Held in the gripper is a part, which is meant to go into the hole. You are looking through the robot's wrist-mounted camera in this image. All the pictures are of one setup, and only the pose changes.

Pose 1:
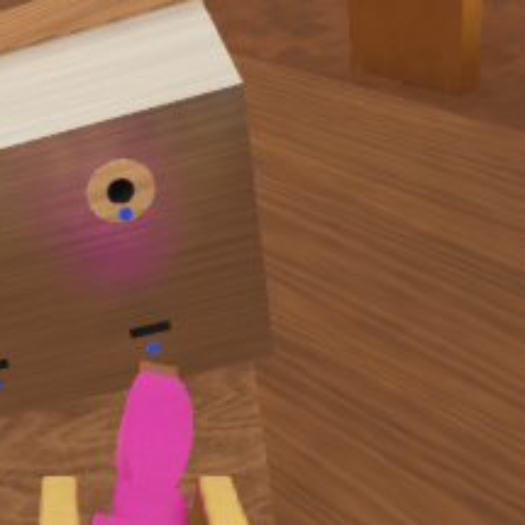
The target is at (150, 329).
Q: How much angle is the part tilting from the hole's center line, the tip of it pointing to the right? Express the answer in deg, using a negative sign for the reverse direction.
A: +8
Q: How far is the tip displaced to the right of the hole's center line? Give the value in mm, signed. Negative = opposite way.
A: 0.0
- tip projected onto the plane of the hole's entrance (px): (149, 328)
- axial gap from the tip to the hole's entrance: 10.8 mm

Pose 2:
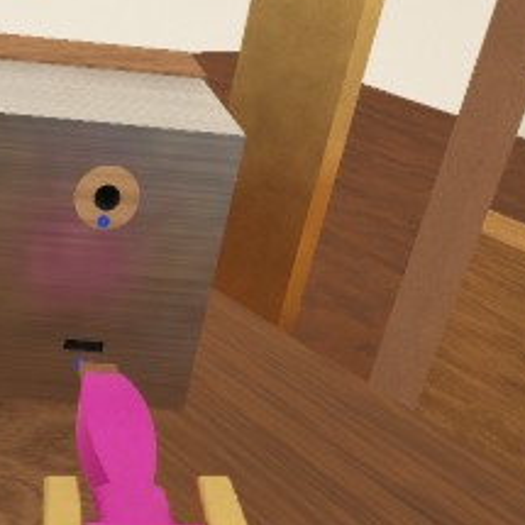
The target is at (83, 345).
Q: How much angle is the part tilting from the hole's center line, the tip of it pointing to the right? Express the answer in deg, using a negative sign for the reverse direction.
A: -1
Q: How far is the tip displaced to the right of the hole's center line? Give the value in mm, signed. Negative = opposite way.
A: +1.6
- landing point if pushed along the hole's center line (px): (90, 331)
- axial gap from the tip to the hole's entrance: 12.6 mm

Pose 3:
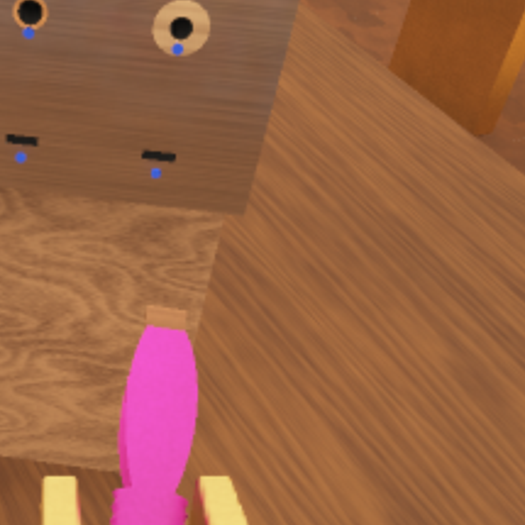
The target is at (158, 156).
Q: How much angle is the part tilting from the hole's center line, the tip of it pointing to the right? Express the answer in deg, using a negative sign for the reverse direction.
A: +1
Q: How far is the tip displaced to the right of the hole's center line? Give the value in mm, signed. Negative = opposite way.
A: +3.3
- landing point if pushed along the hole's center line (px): (179, 101)
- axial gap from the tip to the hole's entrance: 65.1 mm

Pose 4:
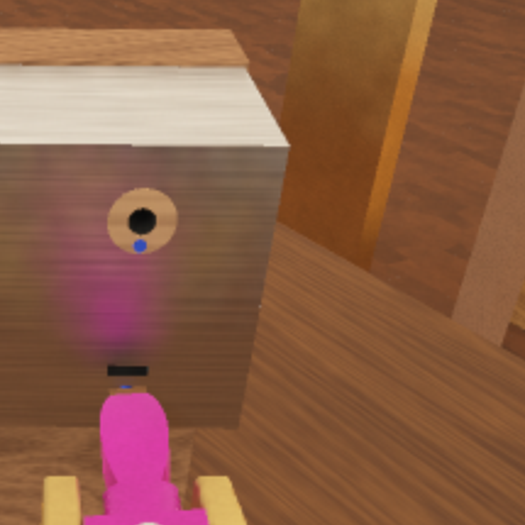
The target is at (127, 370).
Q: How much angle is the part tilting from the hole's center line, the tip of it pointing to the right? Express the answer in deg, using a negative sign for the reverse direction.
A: 0
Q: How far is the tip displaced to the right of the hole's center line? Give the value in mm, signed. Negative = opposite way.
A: -0.5
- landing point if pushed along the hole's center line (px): (126, 381)
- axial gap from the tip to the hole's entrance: 2.8 mm

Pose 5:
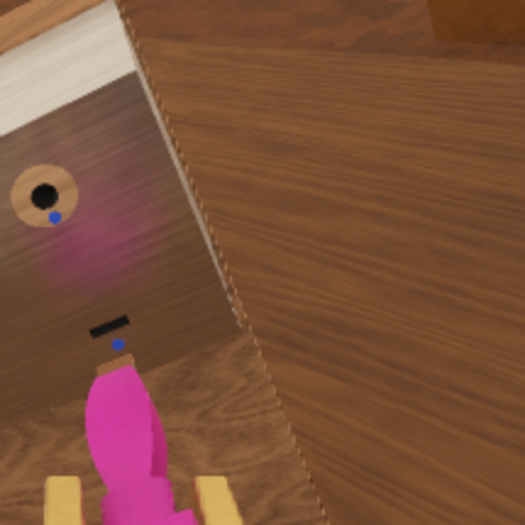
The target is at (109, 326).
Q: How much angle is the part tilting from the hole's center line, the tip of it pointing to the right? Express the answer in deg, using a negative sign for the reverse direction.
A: 0
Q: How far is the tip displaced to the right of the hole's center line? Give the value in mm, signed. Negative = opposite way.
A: -0.1
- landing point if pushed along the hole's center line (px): (108, 325)
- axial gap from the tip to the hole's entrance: 11.2 mm

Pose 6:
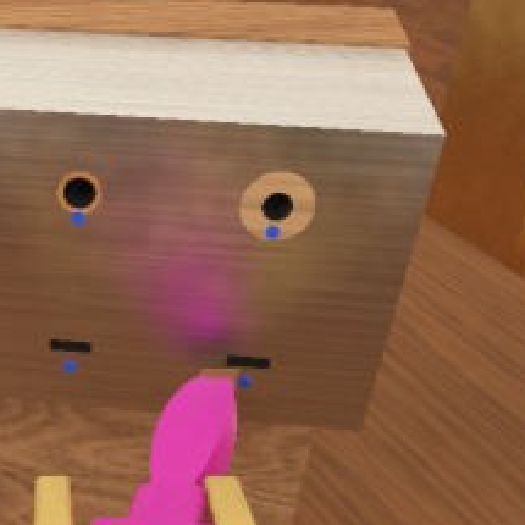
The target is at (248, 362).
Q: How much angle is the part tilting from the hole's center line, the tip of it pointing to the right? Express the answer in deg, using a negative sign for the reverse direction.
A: +11
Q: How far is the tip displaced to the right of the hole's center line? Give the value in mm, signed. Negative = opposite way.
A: -4.2
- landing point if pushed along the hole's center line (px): (221, 369)
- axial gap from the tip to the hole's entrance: 0.7 mm

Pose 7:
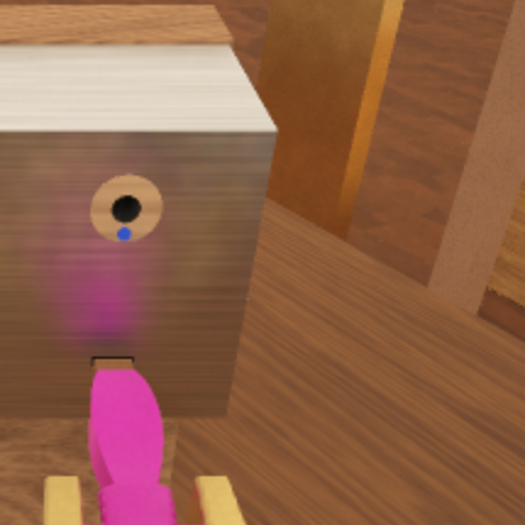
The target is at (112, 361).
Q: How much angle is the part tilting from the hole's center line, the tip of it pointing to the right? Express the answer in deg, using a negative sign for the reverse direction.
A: 0
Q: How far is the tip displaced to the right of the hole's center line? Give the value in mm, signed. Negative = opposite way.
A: 0.0
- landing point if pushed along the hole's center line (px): (112, 361)
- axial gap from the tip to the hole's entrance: 0.2 mm

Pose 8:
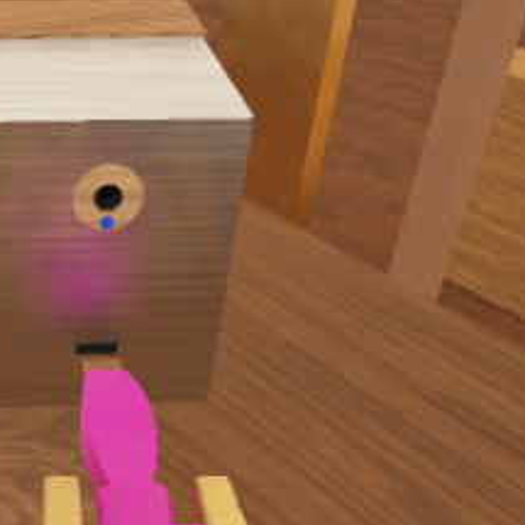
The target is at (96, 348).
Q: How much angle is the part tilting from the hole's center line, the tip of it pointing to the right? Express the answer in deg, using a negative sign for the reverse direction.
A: 0
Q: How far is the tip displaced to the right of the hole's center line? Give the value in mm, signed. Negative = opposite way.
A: +0.2
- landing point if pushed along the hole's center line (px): (98, 349)
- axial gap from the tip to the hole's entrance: 3.9 mm
